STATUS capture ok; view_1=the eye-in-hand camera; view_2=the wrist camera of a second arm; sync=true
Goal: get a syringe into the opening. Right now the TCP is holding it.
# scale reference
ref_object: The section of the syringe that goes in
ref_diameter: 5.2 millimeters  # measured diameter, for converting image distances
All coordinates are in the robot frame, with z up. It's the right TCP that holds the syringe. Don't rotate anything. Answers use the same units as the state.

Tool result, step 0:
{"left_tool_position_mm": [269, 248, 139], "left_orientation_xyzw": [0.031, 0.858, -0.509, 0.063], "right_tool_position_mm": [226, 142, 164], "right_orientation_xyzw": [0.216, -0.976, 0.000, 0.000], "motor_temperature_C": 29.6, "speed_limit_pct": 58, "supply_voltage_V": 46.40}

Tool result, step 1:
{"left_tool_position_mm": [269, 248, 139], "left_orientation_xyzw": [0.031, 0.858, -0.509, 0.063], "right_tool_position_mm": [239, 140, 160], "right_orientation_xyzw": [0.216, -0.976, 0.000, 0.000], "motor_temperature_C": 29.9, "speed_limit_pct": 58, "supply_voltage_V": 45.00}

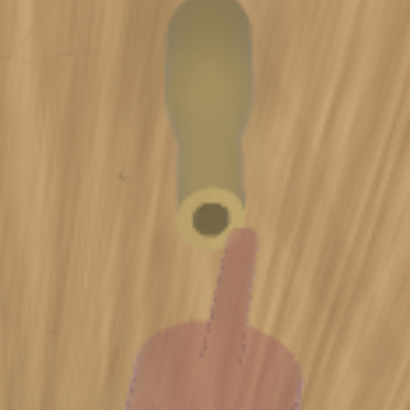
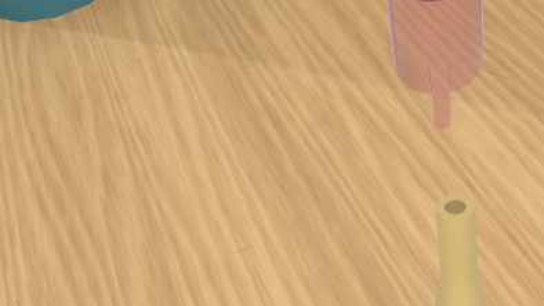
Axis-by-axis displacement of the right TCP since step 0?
[13, -2, -4]
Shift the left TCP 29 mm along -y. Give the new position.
[269, 219, 139]
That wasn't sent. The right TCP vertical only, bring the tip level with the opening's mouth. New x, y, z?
[239, 140, 139]
